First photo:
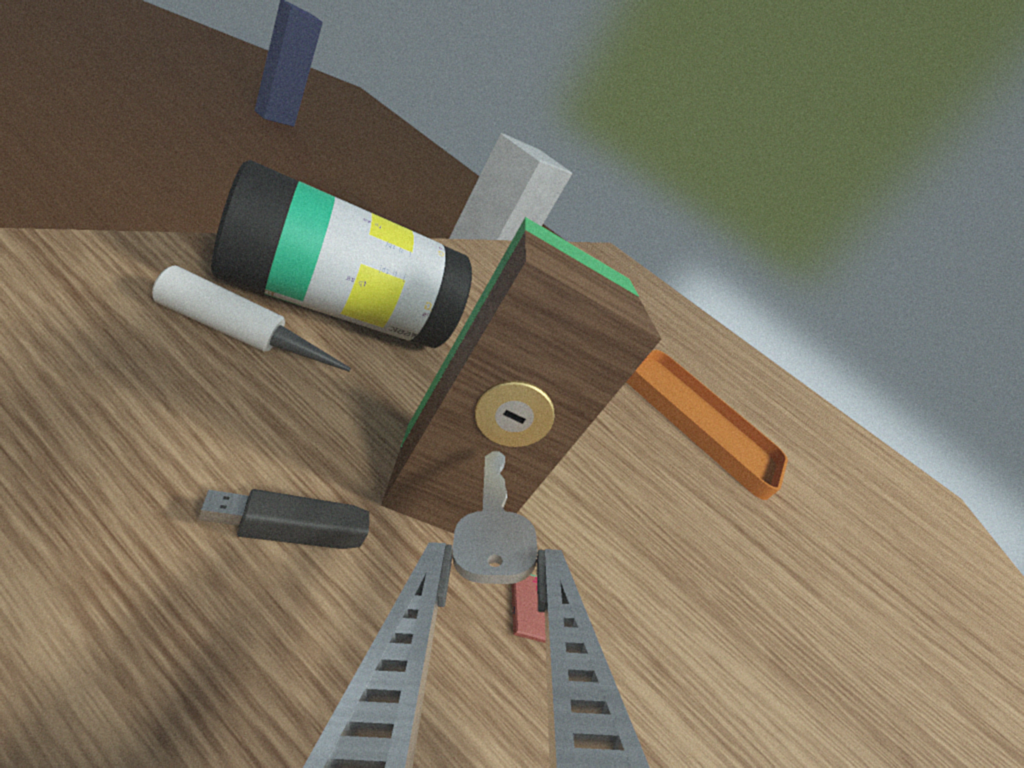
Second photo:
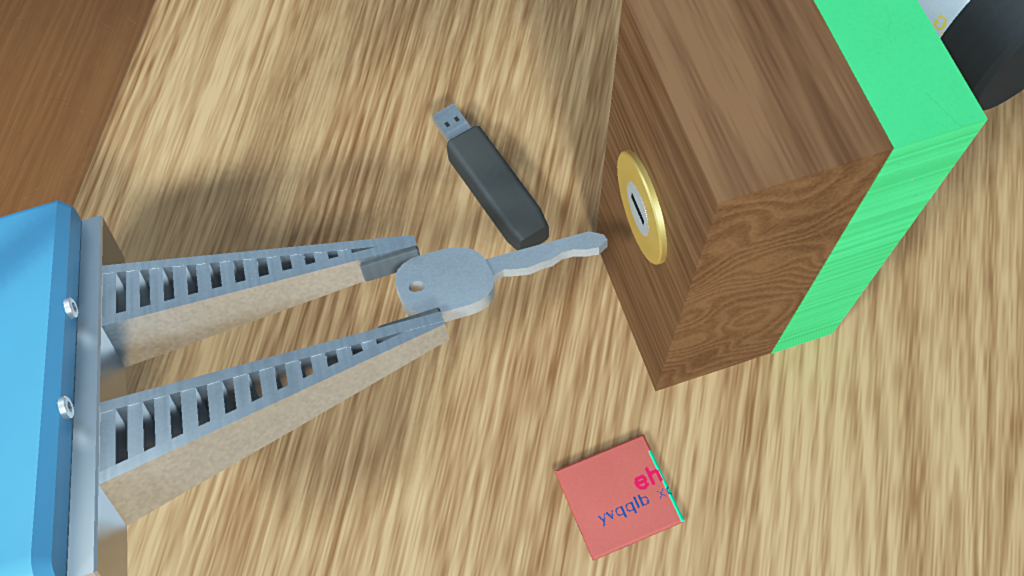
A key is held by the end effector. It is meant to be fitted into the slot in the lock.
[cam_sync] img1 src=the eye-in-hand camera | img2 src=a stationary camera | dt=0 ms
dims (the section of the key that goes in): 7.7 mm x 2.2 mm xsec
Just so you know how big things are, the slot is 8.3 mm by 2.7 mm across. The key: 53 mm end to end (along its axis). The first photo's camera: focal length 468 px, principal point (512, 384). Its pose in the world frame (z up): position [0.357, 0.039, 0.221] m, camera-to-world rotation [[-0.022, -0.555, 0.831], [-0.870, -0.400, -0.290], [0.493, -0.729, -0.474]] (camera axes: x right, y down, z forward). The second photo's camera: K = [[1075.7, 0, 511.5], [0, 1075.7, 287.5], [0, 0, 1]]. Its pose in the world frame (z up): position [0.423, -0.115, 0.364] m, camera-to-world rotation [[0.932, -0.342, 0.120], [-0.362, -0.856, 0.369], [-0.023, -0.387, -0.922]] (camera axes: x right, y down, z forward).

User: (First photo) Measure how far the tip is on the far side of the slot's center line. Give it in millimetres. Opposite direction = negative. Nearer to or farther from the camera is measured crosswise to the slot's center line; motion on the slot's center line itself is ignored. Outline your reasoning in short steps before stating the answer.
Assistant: The first photo: tip at (496, 454), slot at (514, 416)
The second photo: tip at (605, 240), slot at (637, 208)
Let g be the gap along the axis, d the offset away from the first photo's camera, and s the offset to the right in the first photo
s ≈ -5.7 mm
In the first photo it looks 13.4 mm out along the axis: 0.59 g + 0.8 d + 0.02 s = 13.4
In the second photo it looks 9.9 mm out along the axis: 0.97 g + 0.15 d - 0.18 s = 9.9
Solving: g = 7.4 mm, d = 11.5 mm
So: 11.5
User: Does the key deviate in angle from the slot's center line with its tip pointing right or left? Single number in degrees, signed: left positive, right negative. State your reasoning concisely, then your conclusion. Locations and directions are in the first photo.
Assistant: Tip at (496, 454)
50 mm back along its center line: (494, 569)
If it were straight, that would be at (486, 579)
The difference has a component of 7.7 px right
At about 3.83 px/mm, that's 7.7 / 3.83 = 2.0 mm
Its tail end leans asin(2.0 / 50) = 2° that way, so its tip points left
So: 2
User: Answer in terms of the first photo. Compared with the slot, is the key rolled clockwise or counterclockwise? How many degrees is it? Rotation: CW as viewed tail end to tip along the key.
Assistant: Counterclockwise, 26 deg
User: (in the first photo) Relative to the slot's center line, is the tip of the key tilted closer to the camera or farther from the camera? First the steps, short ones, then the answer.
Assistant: Tip at (496, 454)
50 mm back along its center line: (494, 569)
If it were straight, that would be at (486, 579)
The difference has a component of 9.9 px closer to the camera
At about 2.39 px/mm, that's 9.9 / 2.39 = 4.1 mm
Its tail end leans asin(4.1 / 50) = 5° that way, so its tip points farther from the camera
So: Farther
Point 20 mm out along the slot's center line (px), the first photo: (513, 454)
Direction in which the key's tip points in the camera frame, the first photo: [-0.02, -0.46, 0.89]
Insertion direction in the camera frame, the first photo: [0.02, -0.53, 0.84]
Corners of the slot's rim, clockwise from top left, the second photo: (632, 191), (644, 221), (643, 226), (631, 197)
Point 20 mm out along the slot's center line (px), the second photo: (558, 233)
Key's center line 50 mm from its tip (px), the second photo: (412, 293)
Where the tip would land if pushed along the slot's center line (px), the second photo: (633, 231)
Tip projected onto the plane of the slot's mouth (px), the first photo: (497, 440)
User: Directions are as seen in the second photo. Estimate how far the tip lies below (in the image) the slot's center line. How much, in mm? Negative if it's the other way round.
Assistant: 5.0
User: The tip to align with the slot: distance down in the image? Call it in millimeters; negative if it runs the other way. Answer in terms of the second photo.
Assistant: -5.0
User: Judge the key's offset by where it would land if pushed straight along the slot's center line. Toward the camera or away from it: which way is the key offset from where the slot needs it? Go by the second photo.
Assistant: Away
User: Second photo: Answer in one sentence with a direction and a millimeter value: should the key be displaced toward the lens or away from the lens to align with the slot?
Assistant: It should be displaced 11.7 mm toward the lens.
